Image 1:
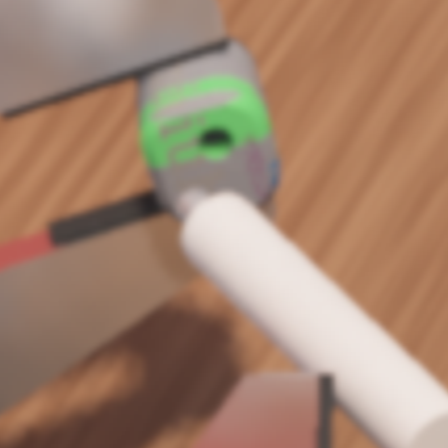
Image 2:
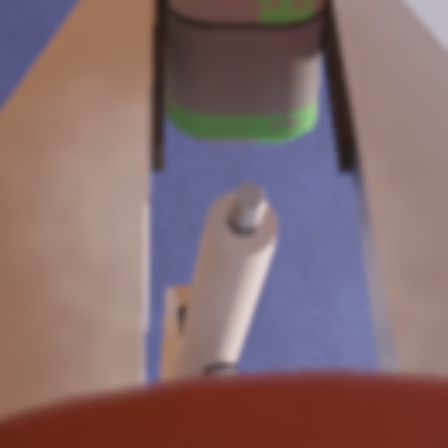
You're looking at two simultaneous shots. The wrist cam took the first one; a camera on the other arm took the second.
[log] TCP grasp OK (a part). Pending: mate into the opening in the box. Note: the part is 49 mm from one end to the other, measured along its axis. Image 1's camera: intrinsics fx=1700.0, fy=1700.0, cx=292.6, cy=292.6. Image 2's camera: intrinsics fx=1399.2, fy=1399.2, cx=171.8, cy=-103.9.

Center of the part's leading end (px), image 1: [191, 204]
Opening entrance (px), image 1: [215, 143]
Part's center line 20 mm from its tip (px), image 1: [281, 292]
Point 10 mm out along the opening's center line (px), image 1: [223, 187]
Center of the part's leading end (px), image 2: [249, 196]
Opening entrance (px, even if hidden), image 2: [261, 105]
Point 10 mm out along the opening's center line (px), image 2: [258, 177]
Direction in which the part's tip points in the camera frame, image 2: [0.10, -0.66, -0.74]
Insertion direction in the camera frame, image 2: [0.01, -0.90, -0.43]
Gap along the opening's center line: 9.7 mm
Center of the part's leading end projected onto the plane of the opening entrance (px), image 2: [252, 125]
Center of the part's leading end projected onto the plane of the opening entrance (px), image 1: [185, 161]
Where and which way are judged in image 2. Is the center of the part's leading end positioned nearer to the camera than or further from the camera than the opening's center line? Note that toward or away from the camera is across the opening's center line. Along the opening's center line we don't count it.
Nearer
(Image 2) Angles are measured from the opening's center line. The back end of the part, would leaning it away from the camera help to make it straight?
No
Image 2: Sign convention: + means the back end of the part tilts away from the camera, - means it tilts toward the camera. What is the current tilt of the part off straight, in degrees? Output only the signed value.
+22
